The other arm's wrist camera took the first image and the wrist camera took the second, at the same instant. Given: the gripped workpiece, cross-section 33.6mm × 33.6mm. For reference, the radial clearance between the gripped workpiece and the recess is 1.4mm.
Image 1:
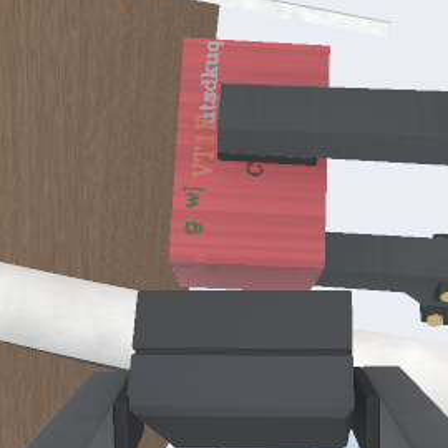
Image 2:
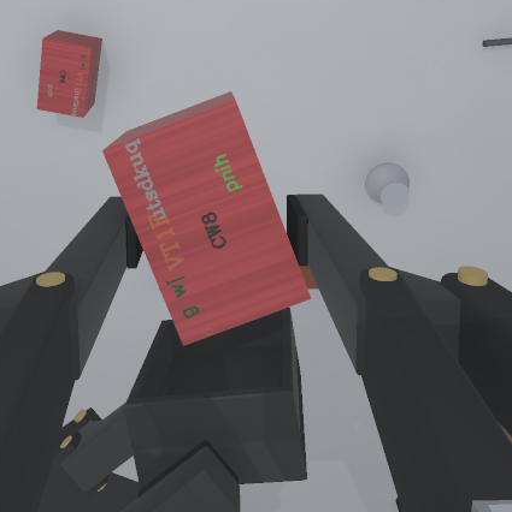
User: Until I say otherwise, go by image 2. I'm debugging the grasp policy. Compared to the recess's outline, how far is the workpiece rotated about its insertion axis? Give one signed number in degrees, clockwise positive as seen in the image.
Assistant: -7.0°

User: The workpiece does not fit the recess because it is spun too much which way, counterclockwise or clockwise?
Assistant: counterclockwise

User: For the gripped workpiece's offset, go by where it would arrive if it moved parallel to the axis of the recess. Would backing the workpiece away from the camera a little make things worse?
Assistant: Yes

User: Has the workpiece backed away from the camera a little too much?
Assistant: Yes

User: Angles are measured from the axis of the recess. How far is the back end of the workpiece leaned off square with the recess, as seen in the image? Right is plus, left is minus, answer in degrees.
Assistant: -11.4°

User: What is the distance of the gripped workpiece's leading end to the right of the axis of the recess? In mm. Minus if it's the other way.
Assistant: 10.0

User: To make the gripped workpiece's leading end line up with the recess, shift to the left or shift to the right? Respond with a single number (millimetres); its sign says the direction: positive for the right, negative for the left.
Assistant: -10.0
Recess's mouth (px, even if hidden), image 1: (253, 323)
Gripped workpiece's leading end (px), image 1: (245, 278)
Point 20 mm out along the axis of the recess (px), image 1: (256, 239)
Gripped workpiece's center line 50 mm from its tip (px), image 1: (254, 83)
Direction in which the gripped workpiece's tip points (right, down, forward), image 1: [-0.04, 0.98, -0.20]
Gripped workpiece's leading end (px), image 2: (243, 292)
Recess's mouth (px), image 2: (216, 350)
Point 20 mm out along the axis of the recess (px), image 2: (204, 281)
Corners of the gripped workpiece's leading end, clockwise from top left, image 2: (190, 287), (291, 249), (311, 299), (183, 346)
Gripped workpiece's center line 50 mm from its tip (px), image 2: (177, 125)
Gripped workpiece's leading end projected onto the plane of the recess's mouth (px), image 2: (251, 340)
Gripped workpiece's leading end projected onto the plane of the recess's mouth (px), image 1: (243, 336)

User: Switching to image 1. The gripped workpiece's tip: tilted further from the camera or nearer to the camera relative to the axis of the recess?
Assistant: Further

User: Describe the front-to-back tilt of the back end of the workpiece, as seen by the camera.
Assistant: Leaning toward the camera
